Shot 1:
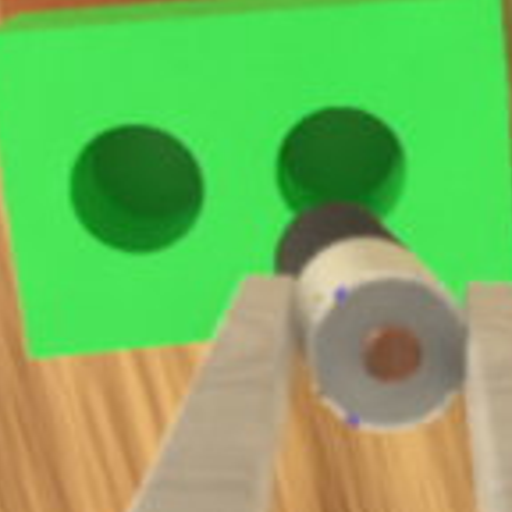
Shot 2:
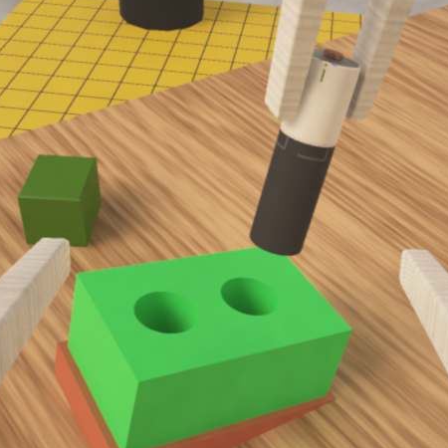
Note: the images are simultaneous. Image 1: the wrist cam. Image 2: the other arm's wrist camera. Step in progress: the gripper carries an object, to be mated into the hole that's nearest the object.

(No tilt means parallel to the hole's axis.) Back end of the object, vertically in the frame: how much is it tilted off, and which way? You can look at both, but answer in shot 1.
6°, up
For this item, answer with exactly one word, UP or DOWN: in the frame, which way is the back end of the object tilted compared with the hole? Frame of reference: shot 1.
UP
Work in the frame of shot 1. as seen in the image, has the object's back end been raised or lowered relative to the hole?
it's been raised.
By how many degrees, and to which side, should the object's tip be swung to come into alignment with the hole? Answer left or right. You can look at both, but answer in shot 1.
5 degrees, right
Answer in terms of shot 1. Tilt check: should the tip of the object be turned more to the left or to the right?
right
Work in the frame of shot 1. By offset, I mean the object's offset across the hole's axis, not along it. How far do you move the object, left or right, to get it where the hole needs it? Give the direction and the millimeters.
1.3 mm right
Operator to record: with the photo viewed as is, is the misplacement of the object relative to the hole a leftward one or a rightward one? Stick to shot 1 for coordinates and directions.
Leftward
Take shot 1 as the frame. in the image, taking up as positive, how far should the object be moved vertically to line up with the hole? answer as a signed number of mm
+6.1 mm
